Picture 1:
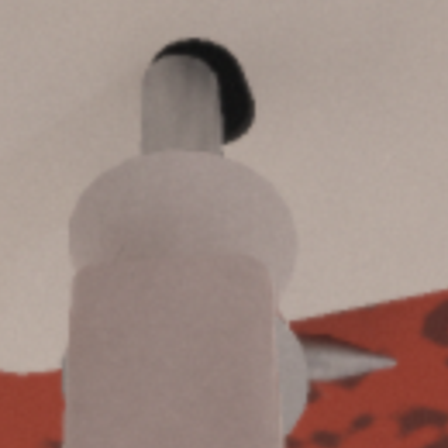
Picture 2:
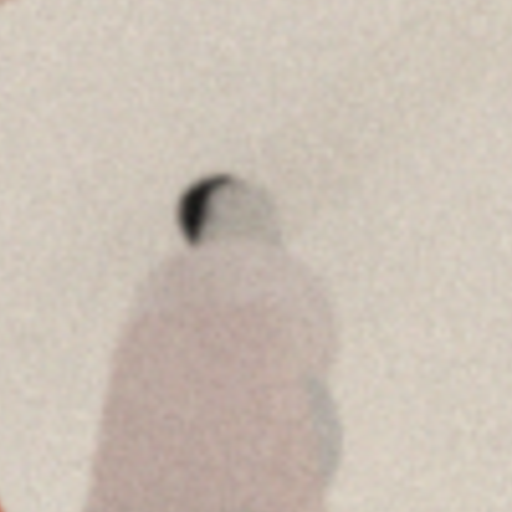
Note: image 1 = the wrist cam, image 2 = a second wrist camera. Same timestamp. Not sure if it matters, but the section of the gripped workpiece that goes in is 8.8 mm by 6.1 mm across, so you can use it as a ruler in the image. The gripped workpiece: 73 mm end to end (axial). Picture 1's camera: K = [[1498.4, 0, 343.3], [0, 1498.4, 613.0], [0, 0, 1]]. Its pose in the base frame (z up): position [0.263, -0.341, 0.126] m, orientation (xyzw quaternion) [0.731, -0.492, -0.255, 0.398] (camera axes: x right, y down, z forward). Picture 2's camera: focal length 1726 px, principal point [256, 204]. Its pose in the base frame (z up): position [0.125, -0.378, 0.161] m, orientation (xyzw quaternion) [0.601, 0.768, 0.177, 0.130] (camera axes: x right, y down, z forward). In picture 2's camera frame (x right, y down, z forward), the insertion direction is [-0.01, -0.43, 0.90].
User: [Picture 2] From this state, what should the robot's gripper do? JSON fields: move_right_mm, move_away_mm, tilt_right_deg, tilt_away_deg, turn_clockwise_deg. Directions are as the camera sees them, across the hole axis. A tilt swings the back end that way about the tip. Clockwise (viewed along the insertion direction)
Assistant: {"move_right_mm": -1.6, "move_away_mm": 0.6, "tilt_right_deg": 3, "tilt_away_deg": -3, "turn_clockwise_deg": -14}

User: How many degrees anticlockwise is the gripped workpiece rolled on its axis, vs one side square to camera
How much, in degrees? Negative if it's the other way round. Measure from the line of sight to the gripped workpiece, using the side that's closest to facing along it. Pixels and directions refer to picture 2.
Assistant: +14
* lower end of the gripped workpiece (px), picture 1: [181, 101]
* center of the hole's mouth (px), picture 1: [202, 94]
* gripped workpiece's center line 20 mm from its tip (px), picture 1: [184, 271]
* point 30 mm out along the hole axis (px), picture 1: [187, 377]
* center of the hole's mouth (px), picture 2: [225, 227]
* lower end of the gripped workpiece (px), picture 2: [244, 223]
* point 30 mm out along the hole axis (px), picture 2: [225, 412]
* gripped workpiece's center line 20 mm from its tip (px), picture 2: [233, 350]
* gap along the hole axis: 0.4 mm
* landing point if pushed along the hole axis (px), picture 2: [244, 221]
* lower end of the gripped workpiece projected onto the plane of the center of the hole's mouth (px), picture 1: [181, 98]
